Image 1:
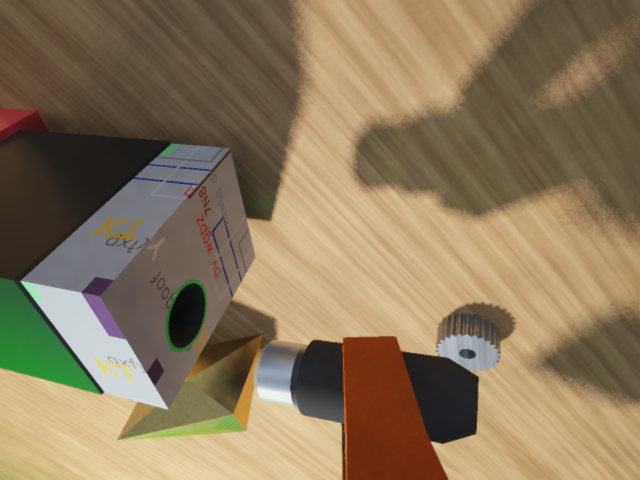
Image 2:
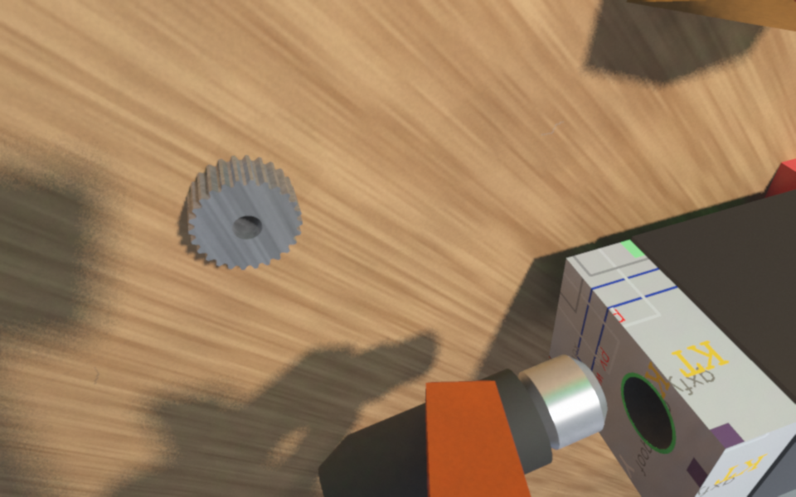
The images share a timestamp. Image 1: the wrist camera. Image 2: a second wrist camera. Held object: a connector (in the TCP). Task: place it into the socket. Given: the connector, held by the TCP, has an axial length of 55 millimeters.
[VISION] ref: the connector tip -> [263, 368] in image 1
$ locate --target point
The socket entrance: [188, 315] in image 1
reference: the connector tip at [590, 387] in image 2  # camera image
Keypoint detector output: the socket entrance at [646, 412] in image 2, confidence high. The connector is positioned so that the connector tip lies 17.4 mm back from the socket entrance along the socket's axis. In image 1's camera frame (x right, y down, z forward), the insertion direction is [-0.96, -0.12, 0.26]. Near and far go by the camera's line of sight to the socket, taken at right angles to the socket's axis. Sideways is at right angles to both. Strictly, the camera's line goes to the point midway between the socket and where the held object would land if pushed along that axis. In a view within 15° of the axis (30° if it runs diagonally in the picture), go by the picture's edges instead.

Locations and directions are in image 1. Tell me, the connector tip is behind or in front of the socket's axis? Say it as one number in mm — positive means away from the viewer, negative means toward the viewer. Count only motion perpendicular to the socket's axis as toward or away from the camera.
15.9
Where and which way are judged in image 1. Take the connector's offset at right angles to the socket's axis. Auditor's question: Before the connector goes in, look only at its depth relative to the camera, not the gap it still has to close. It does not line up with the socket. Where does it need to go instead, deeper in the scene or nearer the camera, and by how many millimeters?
Nearer the camera, 15.9 mm
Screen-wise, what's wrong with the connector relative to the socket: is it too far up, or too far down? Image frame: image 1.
It's too far down on the screen.
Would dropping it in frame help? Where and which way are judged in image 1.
No
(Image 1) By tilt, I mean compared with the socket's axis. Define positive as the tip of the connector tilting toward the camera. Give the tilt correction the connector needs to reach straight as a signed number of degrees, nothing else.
6
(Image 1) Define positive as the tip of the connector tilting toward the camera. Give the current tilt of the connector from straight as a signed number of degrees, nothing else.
-6
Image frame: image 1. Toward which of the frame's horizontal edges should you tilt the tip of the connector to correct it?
Toward the top edge
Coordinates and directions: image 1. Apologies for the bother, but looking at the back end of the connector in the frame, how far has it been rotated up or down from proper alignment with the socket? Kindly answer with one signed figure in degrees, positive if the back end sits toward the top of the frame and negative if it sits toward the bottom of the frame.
+3°
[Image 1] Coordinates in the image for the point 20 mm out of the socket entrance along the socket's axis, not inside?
[260, 329]
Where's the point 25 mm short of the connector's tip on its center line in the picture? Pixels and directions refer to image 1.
[351, 383]
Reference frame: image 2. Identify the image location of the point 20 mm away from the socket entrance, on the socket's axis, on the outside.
[567, 440]
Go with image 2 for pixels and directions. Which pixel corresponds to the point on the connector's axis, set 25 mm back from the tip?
[475, 436]
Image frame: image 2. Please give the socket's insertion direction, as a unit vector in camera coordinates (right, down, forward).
[0.95, -0.26, 0.18]
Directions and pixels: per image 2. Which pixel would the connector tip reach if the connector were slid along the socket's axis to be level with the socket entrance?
[665, 362]
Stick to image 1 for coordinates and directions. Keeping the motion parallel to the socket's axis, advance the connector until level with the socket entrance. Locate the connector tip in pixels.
[206, 356]
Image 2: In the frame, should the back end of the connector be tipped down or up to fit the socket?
up
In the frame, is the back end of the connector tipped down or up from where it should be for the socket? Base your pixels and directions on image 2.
down
